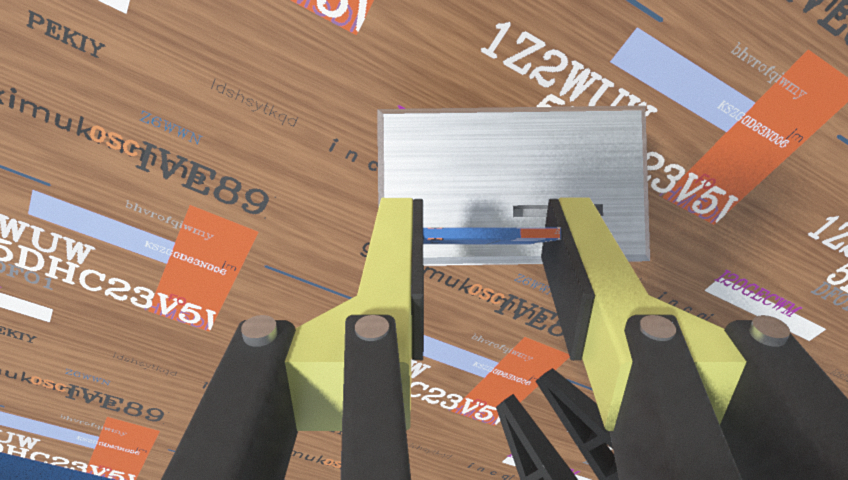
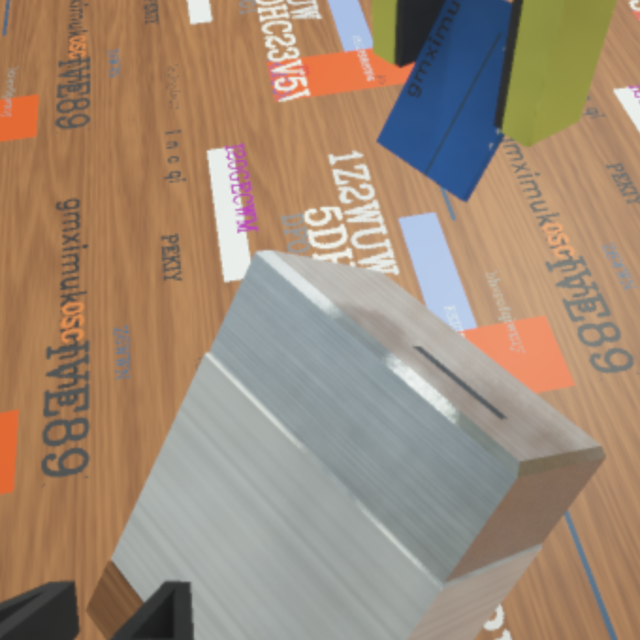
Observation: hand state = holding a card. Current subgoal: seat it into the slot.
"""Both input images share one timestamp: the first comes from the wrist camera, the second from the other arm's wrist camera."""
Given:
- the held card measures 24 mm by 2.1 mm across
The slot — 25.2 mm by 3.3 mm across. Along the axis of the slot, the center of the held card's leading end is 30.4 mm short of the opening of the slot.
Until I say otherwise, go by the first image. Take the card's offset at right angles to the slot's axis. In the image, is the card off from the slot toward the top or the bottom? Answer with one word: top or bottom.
bottom
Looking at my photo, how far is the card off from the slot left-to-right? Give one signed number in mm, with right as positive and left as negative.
-26 mm
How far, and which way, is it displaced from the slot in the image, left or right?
26 mm left
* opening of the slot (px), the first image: [558, 210]
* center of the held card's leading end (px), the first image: [475, 240]
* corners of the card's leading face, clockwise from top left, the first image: [422, 235], [528, 235], [528, 244], [422, 244]
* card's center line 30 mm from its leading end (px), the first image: [491, 233]
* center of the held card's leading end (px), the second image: [420, 171]
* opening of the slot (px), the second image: [458, 381]
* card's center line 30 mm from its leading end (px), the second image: [503, 14]
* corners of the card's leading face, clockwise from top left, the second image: [375, 141], [382, 144], [466, 202], [461, 200]
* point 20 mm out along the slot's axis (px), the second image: [511, 295]
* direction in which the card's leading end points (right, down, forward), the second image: [-0.48, 0.79, 0.39]
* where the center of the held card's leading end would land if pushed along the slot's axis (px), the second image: [347, 307]
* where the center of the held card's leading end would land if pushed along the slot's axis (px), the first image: [465, 244]
